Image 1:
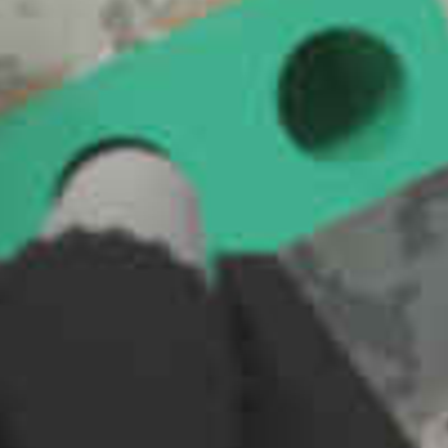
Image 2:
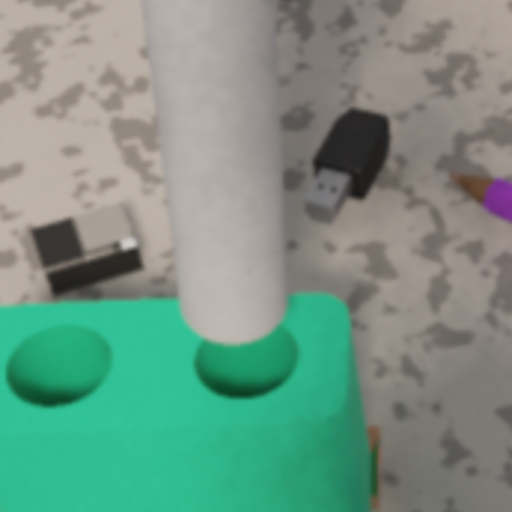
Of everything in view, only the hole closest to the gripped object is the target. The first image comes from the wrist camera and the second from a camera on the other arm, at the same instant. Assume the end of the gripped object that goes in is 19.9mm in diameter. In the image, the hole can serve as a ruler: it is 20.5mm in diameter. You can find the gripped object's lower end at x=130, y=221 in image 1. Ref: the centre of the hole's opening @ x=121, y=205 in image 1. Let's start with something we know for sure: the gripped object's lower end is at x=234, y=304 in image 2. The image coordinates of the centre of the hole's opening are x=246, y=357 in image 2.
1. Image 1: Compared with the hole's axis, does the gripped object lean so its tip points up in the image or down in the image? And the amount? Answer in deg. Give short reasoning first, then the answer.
Tip at x=130, y=221
50 mm back along its center line: x=116, y=280
If it were straight, that would be at x=169, y=281
The difference has a component of 1.1 px up in the image
At about 8.97 px/mm, that's 1.1 / 8.97 = 0.1 mm
Its rear end leans asin(0.1 / 50) = 0° that way
=> 0 degrees

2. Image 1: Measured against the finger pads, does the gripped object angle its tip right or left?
Right

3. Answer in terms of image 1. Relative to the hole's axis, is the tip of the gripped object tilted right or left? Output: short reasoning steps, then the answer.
Tip at x=130, y=221
50 mm back along its center line: x=116, y=280
If it were straight, that would be at x=169, y=281
The difference has a component of 52.7 px left
At about 9.05 px/mm, that's 52.7 / 9.05 = 5.8 mm
Its rear end leans asin(5.8 / 50) = 7° that way, so its tip points right
=> Right

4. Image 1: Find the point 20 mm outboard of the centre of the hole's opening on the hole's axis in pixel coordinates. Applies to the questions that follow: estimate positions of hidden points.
x=133, y=223

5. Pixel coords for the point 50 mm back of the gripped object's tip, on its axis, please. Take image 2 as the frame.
x=219, y=124

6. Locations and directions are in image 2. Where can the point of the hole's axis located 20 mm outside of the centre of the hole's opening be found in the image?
x=231, y=292

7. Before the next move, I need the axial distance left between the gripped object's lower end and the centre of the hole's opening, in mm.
16.5 mm

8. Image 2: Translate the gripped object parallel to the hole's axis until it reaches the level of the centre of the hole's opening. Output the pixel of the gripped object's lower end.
x=247, y=357

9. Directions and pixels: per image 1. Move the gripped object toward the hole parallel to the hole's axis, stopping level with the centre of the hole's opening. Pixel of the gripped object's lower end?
x=121, y=206

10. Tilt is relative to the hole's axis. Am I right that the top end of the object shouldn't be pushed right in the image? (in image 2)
Yes

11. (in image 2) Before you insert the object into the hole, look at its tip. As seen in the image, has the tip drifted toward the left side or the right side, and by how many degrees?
The left side, 5 degrees

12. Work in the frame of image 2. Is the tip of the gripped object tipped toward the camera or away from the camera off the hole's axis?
Away

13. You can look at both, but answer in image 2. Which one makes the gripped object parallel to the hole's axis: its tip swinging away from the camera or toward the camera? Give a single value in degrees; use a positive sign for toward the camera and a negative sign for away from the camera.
4
